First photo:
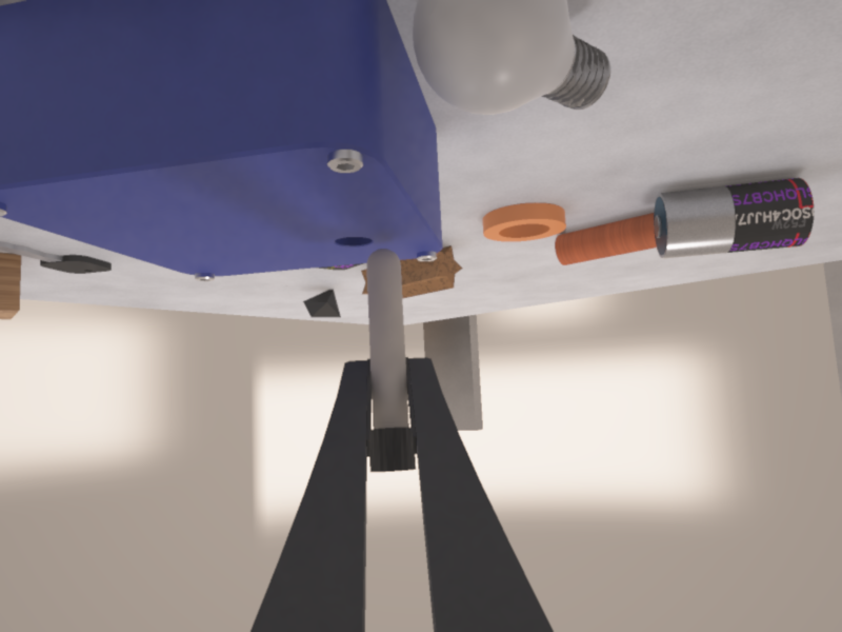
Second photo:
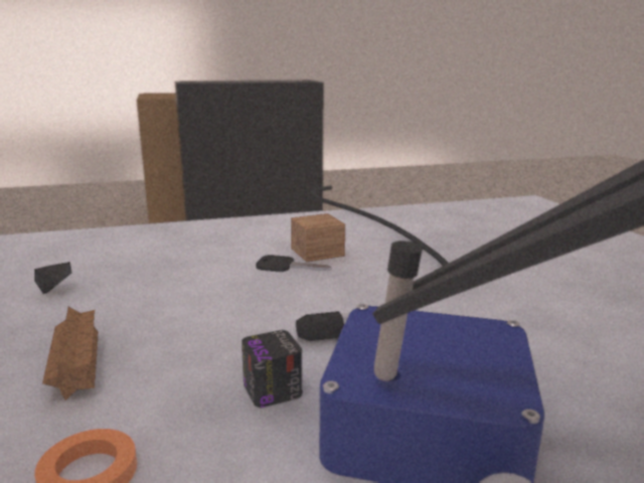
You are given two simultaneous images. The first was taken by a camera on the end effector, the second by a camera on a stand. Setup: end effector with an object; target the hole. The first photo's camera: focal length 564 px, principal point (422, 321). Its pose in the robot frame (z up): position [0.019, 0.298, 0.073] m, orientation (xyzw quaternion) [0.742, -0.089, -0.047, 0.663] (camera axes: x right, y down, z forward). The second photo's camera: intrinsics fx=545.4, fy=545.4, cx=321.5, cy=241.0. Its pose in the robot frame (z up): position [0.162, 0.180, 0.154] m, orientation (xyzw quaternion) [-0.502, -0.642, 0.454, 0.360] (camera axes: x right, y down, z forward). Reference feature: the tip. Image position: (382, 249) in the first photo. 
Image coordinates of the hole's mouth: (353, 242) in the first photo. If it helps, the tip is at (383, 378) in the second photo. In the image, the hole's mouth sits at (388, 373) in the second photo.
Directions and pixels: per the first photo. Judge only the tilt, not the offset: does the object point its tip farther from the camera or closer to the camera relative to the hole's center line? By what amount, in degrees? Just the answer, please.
6.3° farther
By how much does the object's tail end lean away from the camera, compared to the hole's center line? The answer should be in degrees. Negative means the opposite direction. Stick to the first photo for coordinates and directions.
-6.3
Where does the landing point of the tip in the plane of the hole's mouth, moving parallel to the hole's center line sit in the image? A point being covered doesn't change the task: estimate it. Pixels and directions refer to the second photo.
(383, 384)
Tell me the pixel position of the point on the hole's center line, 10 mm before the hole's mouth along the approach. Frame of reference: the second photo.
(389, 351)
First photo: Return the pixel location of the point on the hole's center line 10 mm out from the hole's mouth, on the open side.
(355, 280)
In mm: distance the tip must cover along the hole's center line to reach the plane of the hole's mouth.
3 mm
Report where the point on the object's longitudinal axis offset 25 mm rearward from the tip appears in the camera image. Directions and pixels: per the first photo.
(387, 346)
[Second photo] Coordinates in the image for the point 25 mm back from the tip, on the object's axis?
(393, 321)
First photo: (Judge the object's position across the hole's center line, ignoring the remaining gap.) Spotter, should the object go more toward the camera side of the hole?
No
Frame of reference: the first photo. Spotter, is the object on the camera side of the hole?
Yes
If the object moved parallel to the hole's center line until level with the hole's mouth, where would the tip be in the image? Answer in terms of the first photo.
(382, 240)
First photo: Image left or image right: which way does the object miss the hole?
Image right
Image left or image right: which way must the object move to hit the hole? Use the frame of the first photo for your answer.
Image left
